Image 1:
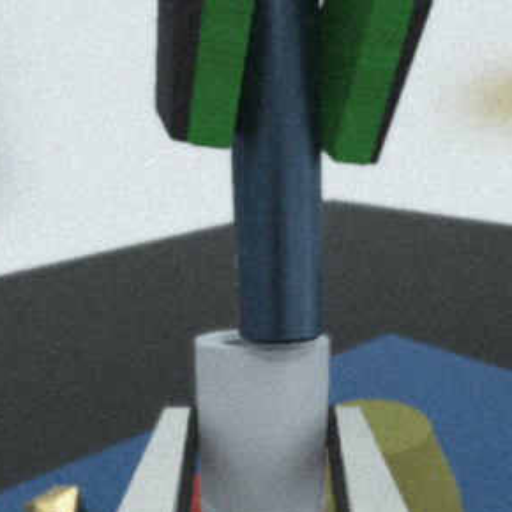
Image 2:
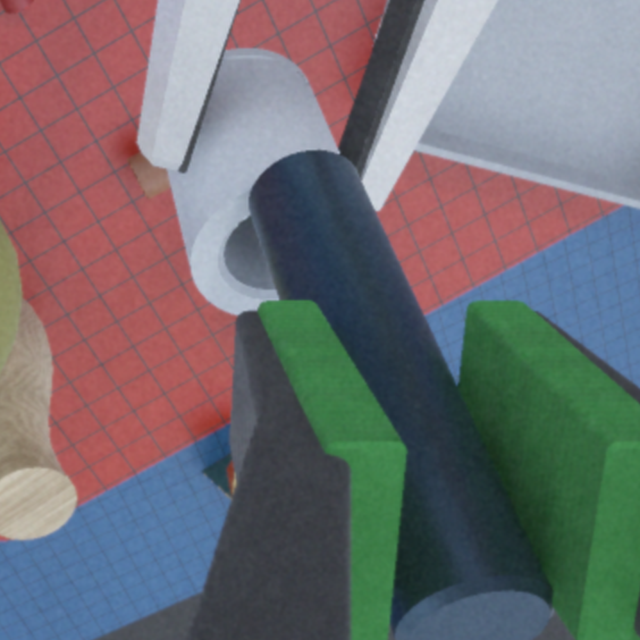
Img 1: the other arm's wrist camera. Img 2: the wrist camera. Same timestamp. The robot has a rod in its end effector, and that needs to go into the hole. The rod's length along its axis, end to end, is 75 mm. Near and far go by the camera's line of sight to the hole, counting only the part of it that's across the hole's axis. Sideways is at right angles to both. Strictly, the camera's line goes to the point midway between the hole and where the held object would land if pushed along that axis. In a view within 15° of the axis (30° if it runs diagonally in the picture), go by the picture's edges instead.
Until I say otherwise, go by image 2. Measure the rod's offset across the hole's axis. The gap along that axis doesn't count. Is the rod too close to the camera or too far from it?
Too close

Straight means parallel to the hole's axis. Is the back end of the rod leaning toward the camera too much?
No

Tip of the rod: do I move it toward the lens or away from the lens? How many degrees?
Away from the lens, 1.7°

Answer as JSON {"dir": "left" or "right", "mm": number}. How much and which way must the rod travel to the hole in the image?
{"dir": "left", "mm": 6.4}

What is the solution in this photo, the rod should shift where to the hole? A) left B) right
A
